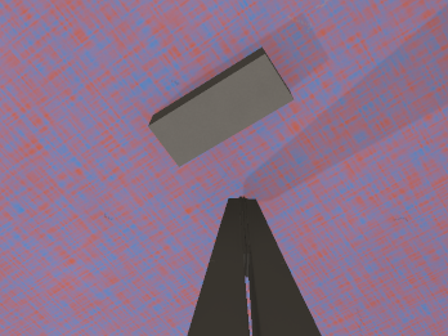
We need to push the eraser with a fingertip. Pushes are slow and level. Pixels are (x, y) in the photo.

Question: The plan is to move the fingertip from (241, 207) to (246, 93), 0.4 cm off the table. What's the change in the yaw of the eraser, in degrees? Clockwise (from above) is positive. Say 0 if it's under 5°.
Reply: -28
